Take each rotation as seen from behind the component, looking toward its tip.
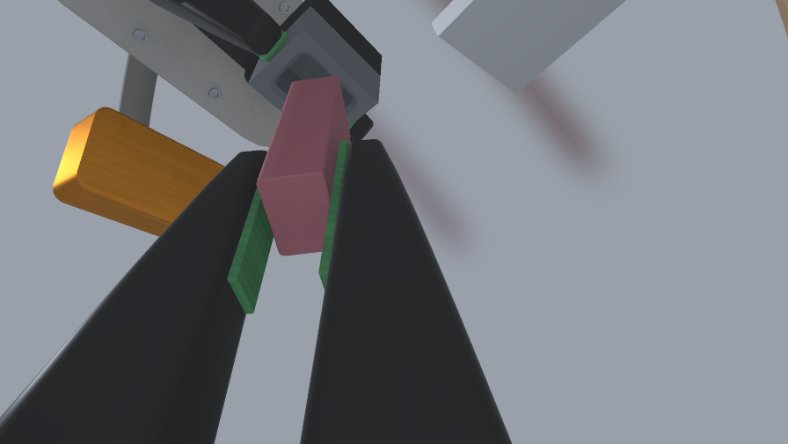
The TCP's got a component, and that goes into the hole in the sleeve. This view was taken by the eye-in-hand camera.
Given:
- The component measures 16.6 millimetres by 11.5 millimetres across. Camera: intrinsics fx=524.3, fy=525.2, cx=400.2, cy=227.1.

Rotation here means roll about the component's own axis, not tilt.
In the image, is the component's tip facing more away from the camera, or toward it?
Away
